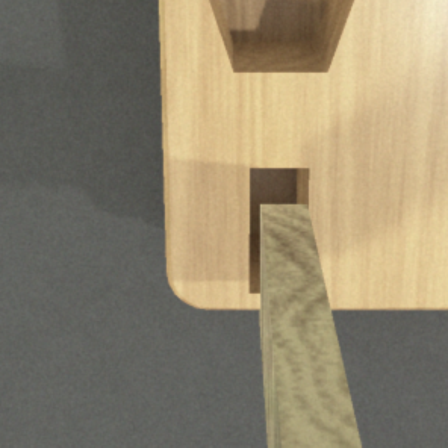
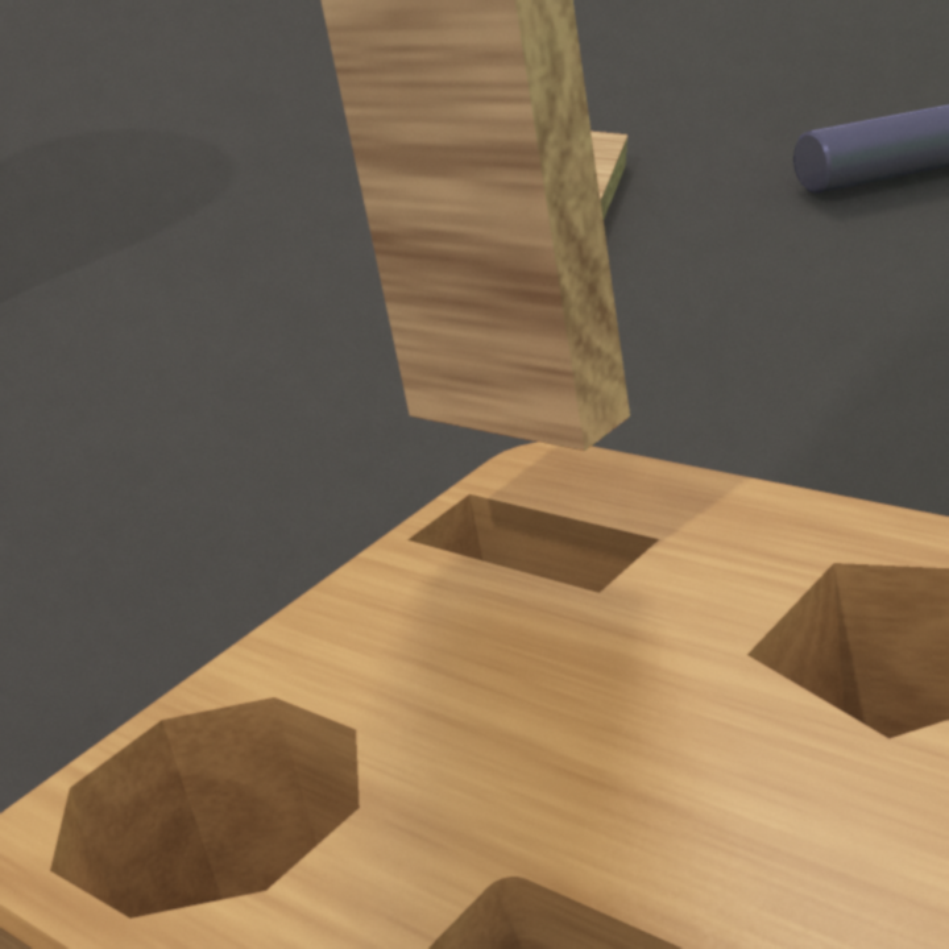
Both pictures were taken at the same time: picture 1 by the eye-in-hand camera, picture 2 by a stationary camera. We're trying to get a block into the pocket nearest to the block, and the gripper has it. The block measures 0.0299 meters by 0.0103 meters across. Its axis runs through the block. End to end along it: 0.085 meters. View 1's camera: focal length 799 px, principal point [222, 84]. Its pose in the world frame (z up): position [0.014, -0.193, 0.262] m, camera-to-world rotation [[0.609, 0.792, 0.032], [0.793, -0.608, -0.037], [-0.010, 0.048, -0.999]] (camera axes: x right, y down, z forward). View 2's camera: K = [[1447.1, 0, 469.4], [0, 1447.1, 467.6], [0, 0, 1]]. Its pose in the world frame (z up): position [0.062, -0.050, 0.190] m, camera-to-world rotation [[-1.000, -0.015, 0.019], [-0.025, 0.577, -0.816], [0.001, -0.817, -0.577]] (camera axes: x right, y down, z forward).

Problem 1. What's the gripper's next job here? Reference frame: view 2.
It's lined up and straight, so push it straight in.
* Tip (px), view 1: [282, 264]
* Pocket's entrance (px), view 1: [278, 232]
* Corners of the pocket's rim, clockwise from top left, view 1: [249, 168], [309, 167], [306, 293], [249, 293]
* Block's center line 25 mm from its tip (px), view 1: [291, 327]
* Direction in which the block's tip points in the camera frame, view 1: [0.01, -0.27, 0.96]
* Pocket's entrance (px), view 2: [529, 539]
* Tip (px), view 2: [516, 417]
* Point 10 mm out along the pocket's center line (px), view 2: [518, 477]
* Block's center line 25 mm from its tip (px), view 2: [485, 241]
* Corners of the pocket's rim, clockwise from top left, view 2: [406, 540], [469, 493], [659, 539], [599, 593]
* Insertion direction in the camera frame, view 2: [0.17, 0.88, 0.45]
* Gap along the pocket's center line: 19 mm
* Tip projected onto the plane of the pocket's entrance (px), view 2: [538, 541]
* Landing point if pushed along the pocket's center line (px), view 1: [277, 226]
